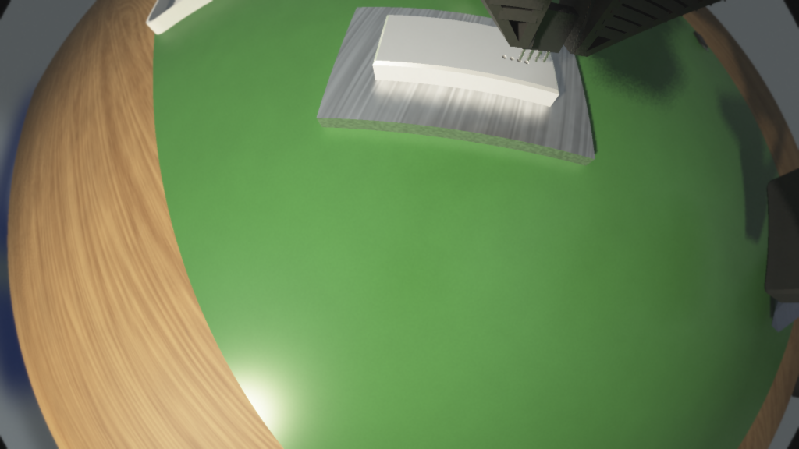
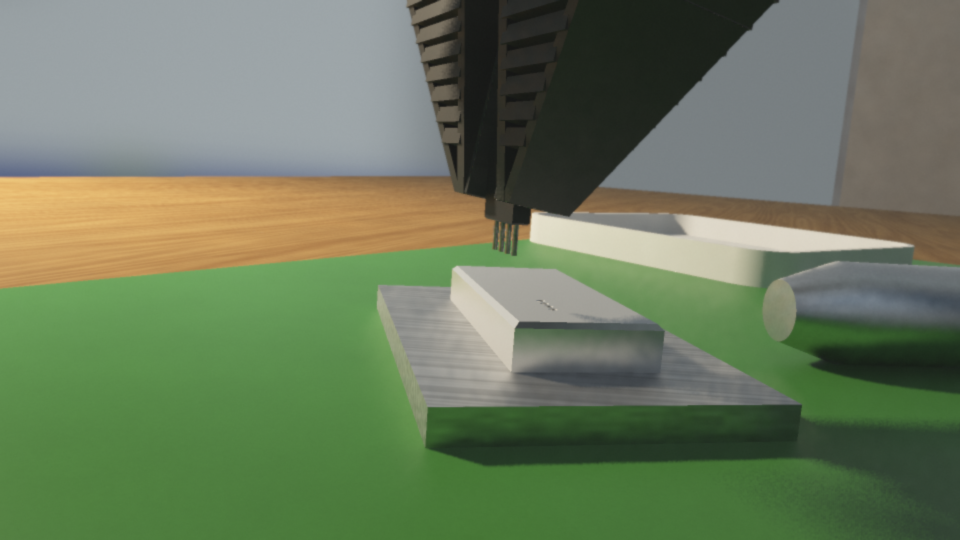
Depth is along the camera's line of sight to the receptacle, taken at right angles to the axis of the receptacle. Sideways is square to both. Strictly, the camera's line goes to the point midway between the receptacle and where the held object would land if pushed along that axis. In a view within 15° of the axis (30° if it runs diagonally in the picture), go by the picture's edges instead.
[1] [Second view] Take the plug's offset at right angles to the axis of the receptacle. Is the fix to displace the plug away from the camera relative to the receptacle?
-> Yes
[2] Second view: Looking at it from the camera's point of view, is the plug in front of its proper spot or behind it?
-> front
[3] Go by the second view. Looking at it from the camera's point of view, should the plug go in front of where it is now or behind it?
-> behind
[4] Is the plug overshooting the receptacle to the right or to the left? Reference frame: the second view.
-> left
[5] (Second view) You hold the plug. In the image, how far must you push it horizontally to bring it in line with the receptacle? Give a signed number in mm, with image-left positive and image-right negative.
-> -8.5 mm
